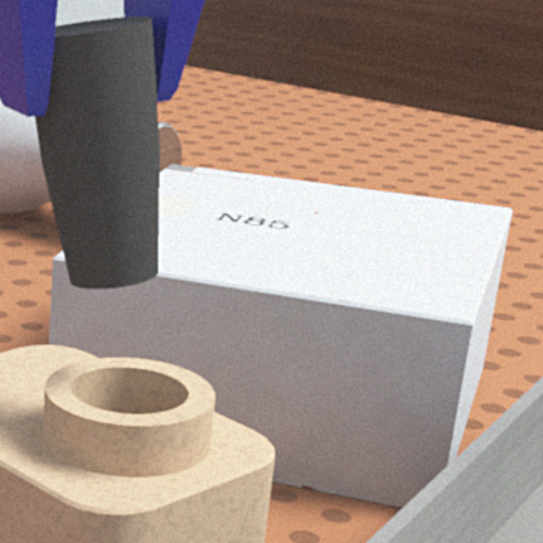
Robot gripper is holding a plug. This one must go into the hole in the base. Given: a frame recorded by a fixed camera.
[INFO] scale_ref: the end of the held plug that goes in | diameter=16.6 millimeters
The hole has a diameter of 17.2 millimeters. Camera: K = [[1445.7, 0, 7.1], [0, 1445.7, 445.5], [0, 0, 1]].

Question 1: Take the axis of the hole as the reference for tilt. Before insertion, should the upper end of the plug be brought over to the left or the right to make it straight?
right

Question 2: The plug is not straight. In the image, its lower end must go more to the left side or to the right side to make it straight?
left

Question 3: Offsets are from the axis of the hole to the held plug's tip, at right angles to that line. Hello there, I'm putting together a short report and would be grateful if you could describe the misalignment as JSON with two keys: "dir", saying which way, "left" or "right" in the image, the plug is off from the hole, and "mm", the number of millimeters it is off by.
{"dir": "left", "mm": 3.4}

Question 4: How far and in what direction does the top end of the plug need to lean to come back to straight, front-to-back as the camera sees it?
4° toward the camera

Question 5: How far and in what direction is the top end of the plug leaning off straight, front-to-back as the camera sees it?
4° away from the camera

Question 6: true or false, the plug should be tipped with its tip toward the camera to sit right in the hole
false

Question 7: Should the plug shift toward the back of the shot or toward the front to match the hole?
Toward the front

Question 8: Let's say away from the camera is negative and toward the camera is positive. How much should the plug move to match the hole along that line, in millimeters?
+4.7 mm

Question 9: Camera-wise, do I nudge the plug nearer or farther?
nearer
